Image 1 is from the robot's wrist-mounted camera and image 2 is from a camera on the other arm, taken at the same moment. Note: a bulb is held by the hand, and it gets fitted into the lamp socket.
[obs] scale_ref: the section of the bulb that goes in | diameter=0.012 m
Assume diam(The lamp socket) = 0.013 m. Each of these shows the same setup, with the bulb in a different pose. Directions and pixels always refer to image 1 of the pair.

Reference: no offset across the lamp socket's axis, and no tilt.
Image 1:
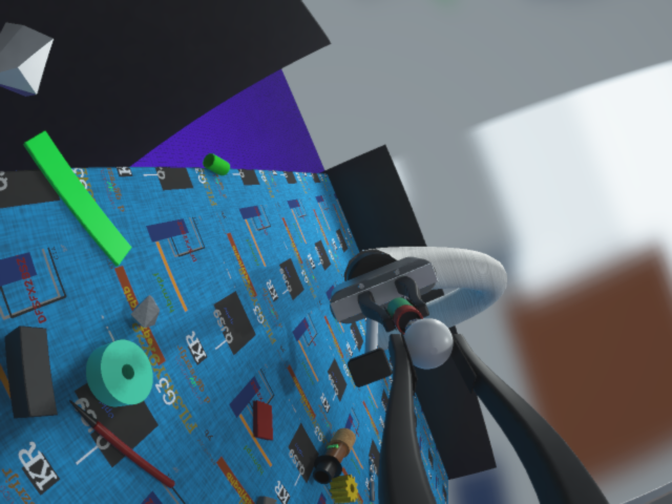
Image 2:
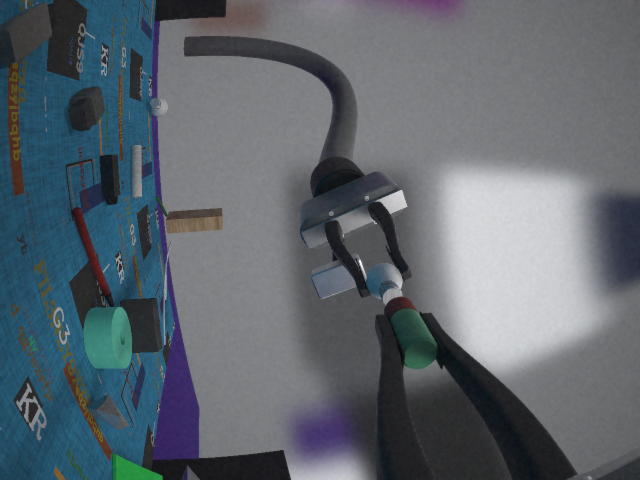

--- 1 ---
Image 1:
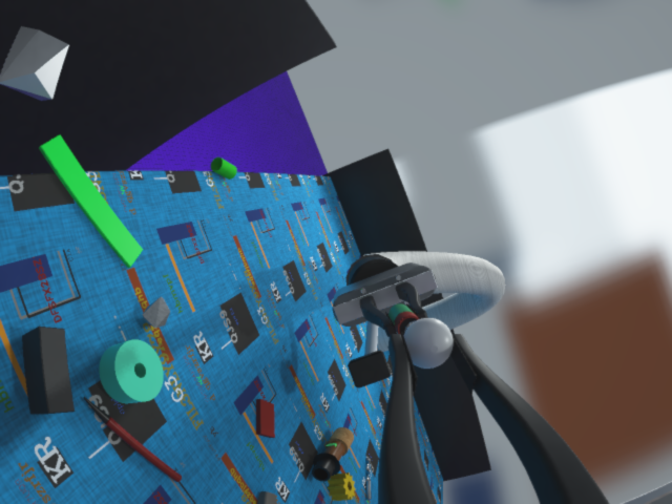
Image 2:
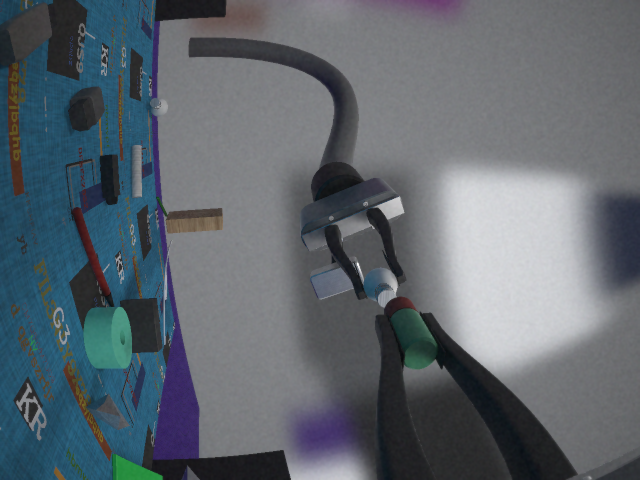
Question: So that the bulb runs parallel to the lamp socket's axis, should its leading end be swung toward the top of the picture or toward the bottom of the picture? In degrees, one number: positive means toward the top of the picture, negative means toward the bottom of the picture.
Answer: 2.7
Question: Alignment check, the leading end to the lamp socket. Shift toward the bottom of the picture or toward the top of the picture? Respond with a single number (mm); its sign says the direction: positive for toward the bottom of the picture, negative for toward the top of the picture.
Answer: 5.2
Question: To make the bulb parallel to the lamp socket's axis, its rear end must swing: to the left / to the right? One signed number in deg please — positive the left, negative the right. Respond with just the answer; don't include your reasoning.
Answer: 0.3
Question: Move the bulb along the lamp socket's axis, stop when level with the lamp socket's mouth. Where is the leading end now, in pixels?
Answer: (406, 320)
